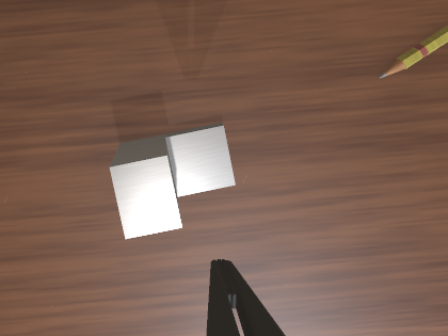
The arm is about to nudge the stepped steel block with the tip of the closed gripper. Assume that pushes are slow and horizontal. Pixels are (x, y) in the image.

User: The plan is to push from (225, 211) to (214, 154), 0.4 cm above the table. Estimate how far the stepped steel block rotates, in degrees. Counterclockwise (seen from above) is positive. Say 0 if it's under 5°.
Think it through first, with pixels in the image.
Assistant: In the image, it goes mostly up.
The center of mass is at (158, 175). Projected to the push's height, it's at (158, 166).
The push's line passes right of the center of mass.
Pushing up, right of the center of mass, turns it counterclockwise.
Answer: 27
